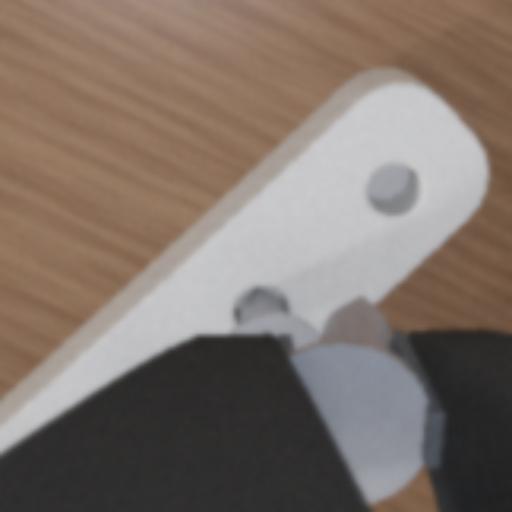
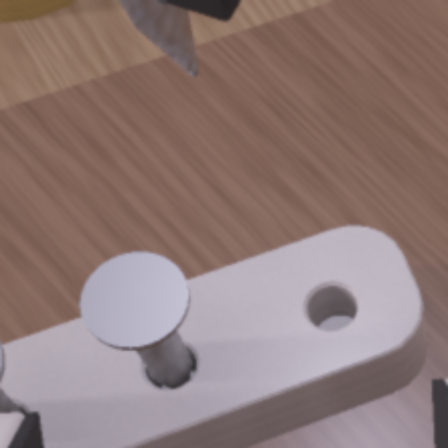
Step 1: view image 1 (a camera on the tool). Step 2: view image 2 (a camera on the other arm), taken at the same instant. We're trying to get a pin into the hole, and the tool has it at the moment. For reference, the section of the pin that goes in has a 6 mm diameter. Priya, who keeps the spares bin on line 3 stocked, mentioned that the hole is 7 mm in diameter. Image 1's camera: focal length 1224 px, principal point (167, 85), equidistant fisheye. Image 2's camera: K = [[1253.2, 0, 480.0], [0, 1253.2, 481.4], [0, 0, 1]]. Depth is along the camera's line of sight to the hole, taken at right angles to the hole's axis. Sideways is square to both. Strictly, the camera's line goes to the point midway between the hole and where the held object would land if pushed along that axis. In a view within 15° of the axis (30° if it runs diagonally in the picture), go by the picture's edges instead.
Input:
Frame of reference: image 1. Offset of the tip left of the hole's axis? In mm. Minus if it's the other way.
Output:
8.9
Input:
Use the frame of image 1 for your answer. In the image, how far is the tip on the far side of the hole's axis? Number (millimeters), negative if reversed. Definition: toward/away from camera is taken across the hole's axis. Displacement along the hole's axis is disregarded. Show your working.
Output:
Image 1: tip at (362, 300), hole at (395, 191)
Image 2: tip at (195, 73), hole at (332, 306)
Let g be the gap along the axis, d the offset away from image 1's camera, and s the offset to the right in image 1
s ≈ -8.9 mm
In image 1 it looks 6.4 mm out along the axis: 0.32 g + 0.95 d + 0.09 s = 6.4
In image 2 it looks 27.3 mm out along the axis: 0.5 g - 0.86 d - 0.08 s = 27.3
Solving: g = 41.9 mm, d = -6.5 mm
=> -6.5
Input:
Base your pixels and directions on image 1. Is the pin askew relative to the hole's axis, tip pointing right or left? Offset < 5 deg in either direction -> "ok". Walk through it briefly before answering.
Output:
Tip at (362, 300)
20 mm back along its center line: (348, 388)
If it were straight, that would be at (400, 388)
The difference has a component of 46.1 px left
At about 12.97 px/mm, that's 46.1 / 12.97 = 3.6 mm
Its back end leans asin(3.6 / 20) = 10° that way, so its tip points right
=> Right
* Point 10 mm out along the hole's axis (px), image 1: (410, 212)
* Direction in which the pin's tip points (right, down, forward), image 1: [0.20, -0.18, 0.96]
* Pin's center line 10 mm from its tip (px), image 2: (155, 3)
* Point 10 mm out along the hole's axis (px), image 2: (322, 268)
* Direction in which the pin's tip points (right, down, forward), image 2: [0.20, 0.42, 0.89]
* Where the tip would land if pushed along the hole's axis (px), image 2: (263, 275)
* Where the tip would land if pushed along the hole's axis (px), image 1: (310, 184)
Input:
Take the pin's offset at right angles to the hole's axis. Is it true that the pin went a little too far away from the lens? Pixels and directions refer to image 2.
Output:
Yes
